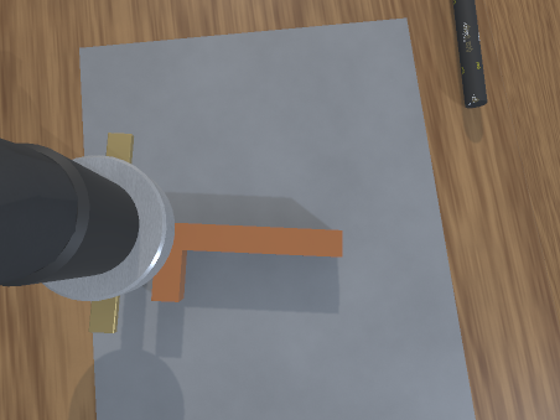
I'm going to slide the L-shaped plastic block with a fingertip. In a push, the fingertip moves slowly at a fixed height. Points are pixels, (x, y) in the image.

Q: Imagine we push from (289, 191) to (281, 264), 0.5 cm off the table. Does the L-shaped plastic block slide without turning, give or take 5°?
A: No.
